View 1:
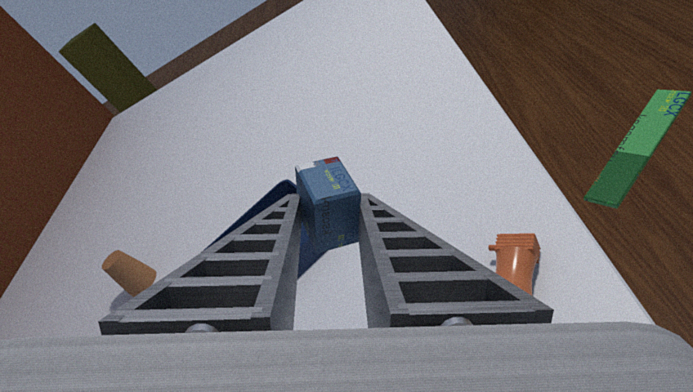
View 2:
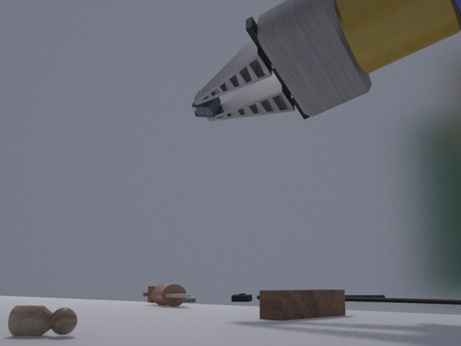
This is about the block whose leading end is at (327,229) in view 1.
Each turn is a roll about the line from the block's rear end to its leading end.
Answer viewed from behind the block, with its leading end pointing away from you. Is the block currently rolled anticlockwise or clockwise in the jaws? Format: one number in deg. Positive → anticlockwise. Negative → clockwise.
19

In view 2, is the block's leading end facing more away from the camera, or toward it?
toward
